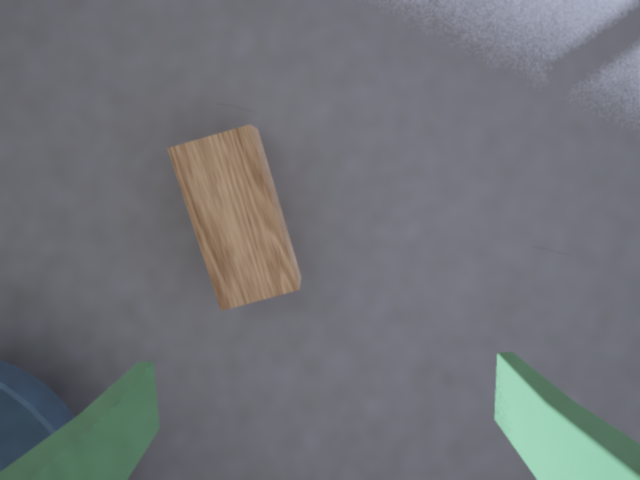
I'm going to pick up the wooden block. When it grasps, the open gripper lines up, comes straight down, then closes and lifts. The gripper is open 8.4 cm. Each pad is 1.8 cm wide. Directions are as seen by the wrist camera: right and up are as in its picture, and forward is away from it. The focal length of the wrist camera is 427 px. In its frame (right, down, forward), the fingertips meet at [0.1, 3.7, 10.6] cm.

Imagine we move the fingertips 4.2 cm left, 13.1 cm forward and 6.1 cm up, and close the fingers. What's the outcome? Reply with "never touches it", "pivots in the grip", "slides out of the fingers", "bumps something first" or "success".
success

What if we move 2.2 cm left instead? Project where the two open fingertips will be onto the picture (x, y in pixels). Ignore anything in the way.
[69, 395] and [408, 387]

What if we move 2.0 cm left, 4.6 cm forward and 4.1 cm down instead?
[150, 464] and [386, 458]

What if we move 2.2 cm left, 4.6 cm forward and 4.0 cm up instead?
[144, 237] and [380, 230]

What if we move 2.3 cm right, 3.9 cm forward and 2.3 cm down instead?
[269, 422] and [518, 416]

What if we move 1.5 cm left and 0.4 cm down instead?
[94, 411] and [433, 403]

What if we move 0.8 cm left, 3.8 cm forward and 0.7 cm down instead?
[176, 375] and [425, 368]

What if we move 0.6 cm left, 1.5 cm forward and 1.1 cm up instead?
[156, 338] and [454, 330]

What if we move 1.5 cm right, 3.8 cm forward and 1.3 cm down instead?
[243, 393] and [492, 387]
